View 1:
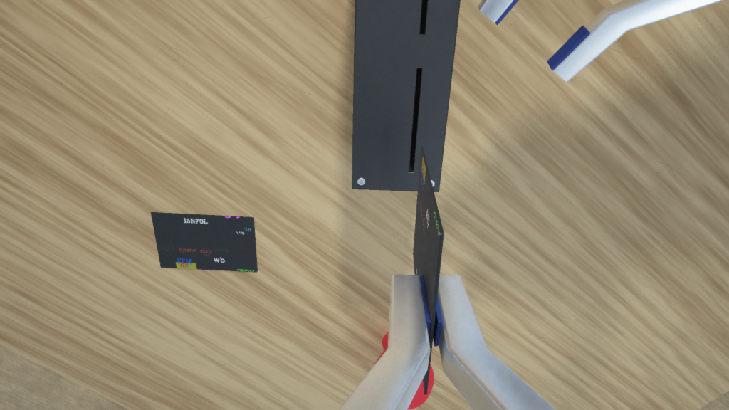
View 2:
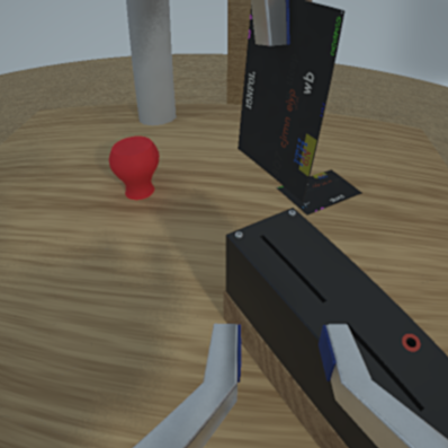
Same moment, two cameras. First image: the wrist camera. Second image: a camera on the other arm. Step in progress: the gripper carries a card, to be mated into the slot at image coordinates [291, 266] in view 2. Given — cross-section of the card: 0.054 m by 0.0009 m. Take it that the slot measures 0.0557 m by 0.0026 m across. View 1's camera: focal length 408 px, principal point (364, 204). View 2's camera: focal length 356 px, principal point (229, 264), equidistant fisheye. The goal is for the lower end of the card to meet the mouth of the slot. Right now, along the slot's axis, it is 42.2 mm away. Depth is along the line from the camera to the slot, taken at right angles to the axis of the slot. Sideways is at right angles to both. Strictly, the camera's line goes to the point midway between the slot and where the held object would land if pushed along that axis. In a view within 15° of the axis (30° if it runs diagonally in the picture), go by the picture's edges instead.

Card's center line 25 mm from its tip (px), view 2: (274, 128)
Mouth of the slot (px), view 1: (415, 123)
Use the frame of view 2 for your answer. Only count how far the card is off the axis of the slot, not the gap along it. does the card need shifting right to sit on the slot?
yes
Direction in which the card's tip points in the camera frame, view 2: [-0.07, 0.68, 0.73]
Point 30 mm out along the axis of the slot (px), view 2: (299, 223)
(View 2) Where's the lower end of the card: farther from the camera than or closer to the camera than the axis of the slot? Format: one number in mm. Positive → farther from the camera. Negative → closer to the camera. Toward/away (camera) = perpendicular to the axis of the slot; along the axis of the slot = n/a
21
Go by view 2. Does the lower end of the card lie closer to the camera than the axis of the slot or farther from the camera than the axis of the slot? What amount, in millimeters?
21 mm farther
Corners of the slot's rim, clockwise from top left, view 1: (417, 68), (422, 68), (413, 172), (409, 172)
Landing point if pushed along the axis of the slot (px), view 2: (262, 234)
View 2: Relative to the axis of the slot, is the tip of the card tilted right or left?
Left
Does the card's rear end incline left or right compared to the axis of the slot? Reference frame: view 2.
Right
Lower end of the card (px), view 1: (417, 203)
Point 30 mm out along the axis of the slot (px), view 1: (421, 137)
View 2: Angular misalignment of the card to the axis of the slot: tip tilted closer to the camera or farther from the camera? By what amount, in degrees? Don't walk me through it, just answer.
1 degree closer
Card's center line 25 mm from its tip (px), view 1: (420, 226)
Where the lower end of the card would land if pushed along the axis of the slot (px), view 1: (409, 173)
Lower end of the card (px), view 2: (267, 172)
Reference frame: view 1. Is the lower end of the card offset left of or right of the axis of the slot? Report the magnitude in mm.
11 mm left
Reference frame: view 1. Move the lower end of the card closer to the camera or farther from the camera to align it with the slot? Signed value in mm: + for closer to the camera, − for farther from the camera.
26
